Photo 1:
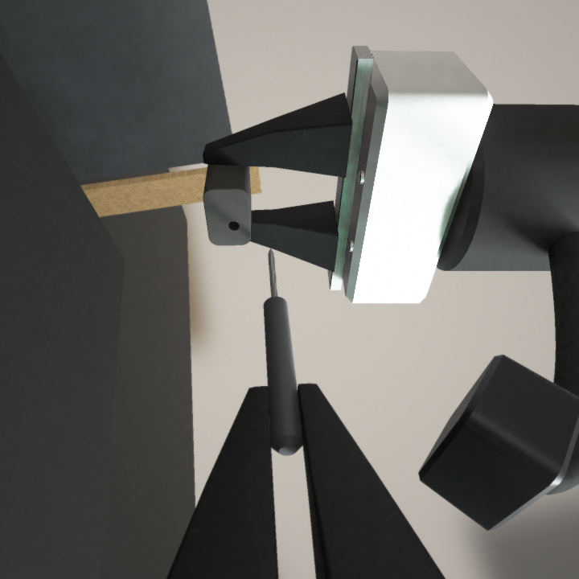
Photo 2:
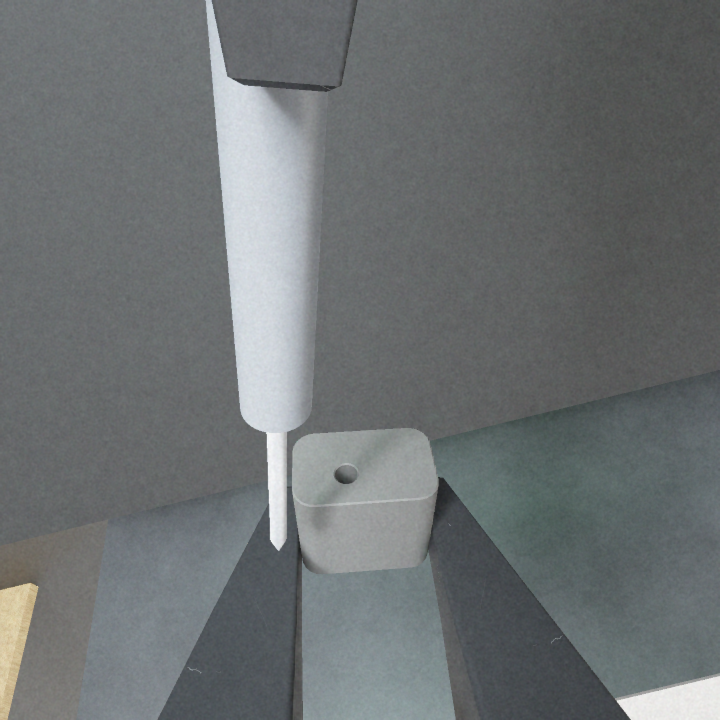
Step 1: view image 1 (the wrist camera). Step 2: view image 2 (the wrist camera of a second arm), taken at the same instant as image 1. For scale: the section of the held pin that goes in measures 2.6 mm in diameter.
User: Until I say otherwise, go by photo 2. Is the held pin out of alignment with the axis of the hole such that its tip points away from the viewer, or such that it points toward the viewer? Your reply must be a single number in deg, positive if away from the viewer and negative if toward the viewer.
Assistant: 2
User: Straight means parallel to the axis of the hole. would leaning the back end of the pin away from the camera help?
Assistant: yes
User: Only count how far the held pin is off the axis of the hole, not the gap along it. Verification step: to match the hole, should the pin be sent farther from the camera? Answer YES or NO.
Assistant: YES
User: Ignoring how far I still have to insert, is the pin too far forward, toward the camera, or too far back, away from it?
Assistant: It's too far forward.
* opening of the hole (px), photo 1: x=233, y=226
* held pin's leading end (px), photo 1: x=270, y=249
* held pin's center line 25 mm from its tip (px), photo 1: x=273, y=285
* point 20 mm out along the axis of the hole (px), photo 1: x=231, y=258
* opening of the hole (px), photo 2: x=346, y=473
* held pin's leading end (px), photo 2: x=278, y=549
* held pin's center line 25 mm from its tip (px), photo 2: x=277, y=461
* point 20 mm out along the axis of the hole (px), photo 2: x=343, y=401
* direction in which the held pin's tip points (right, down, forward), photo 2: [-0.10, 0.73, 0.68]
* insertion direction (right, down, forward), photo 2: [0.00, 0.75, 0.67]
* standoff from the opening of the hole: 0.2 mm
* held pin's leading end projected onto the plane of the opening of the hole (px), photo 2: x=278, y=550
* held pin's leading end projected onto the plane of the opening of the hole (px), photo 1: x=270, y=248
